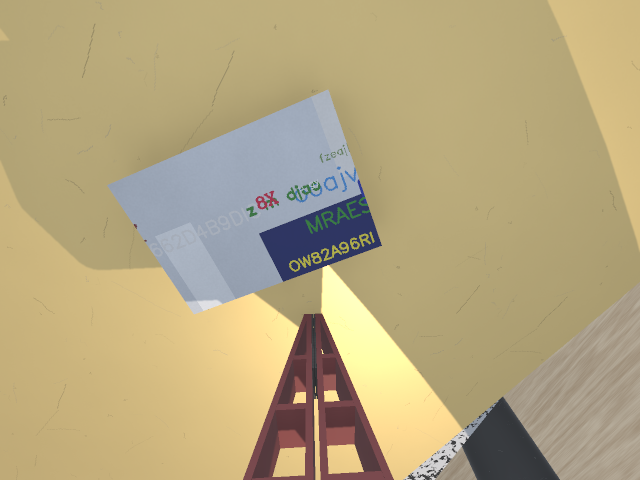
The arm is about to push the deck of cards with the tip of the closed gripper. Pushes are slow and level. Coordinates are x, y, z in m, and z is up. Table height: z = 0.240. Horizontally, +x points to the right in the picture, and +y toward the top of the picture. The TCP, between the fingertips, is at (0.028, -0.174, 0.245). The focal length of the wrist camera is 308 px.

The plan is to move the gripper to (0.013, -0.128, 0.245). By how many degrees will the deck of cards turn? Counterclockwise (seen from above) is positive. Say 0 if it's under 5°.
0

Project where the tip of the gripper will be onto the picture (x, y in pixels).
(277, 244)
